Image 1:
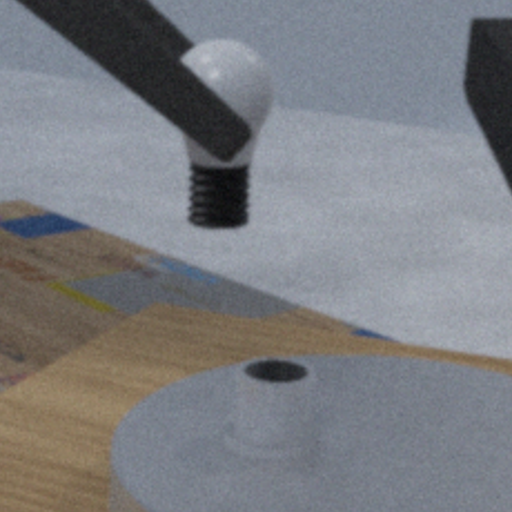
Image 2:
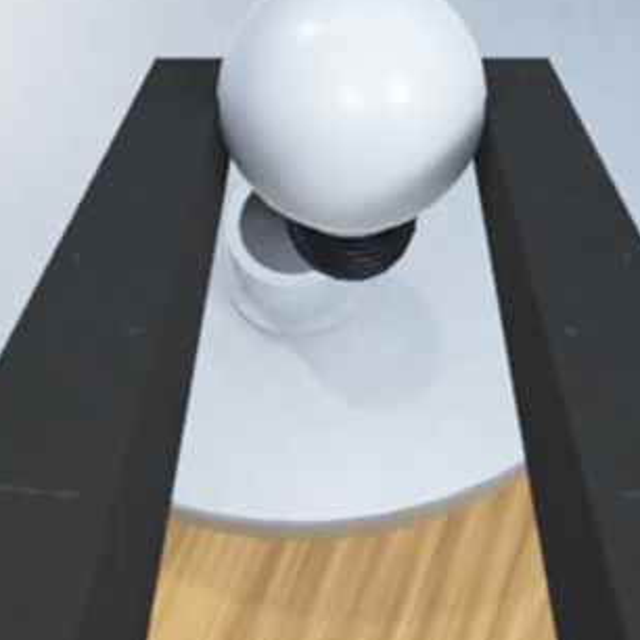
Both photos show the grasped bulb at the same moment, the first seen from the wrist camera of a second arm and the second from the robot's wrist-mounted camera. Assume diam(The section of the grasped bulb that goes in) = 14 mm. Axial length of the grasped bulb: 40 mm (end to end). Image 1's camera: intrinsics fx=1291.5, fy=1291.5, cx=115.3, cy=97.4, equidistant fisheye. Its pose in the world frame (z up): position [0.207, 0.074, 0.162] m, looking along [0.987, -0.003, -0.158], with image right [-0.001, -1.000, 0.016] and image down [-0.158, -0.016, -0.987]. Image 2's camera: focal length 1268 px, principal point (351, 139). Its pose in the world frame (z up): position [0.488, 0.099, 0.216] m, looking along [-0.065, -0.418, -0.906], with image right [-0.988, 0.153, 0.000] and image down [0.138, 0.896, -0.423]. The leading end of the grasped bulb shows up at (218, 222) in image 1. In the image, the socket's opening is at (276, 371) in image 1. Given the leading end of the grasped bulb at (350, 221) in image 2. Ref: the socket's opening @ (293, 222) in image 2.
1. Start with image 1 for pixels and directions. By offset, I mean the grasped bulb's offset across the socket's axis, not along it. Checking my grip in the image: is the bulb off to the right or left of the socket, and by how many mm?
Left, 14.6 mm

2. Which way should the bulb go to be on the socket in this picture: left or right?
right

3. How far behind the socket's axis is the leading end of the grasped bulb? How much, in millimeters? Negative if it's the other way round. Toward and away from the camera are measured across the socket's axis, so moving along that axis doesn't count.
-7.3

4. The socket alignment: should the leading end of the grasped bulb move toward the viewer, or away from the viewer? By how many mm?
7.3 mm away
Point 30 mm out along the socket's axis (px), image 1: (282, 247)
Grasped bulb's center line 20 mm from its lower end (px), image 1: (220, 132)
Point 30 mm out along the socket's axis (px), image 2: (282, 128)
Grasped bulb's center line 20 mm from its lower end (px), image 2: (351, 141)
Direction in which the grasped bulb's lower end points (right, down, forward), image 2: [0.00, 0.42, 0.91]
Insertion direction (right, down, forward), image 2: [0.00, 0.42, 0.91]
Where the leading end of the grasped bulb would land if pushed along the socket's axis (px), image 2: (351, 323)
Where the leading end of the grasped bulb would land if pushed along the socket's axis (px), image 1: (212, 380)
